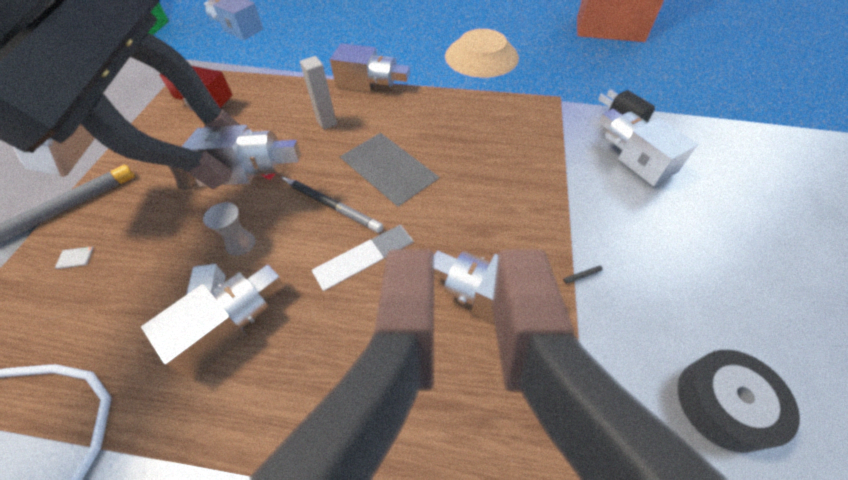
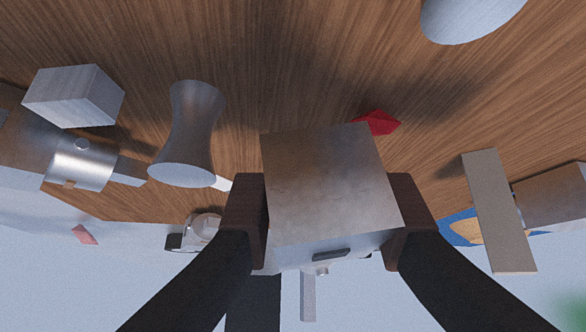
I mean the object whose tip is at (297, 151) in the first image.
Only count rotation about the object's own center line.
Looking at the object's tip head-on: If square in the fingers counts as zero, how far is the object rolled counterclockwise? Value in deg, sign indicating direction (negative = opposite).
-10
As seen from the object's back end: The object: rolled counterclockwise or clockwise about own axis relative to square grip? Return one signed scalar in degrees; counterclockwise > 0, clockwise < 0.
10
